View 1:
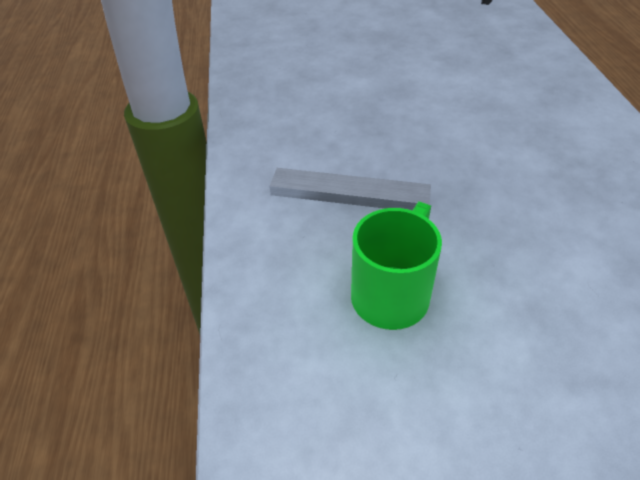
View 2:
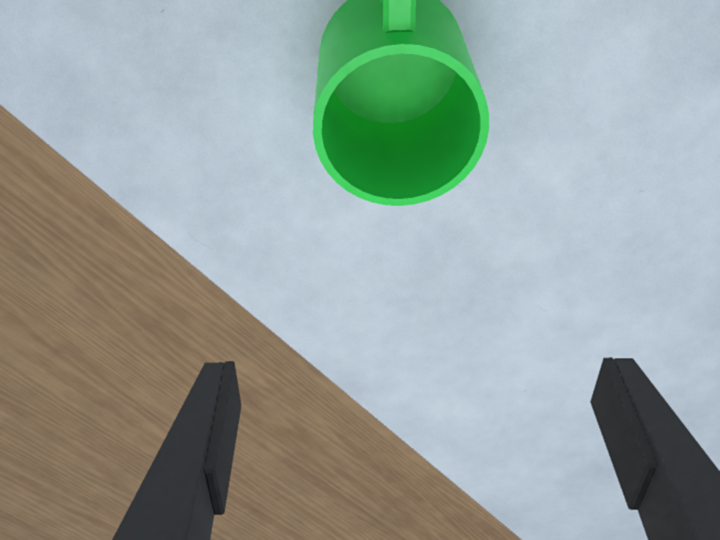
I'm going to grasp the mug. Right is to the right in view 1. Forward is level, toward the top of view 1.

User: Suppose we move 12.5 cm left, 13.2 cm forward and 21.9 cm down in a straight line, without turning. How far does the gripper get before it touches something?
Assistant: All the way
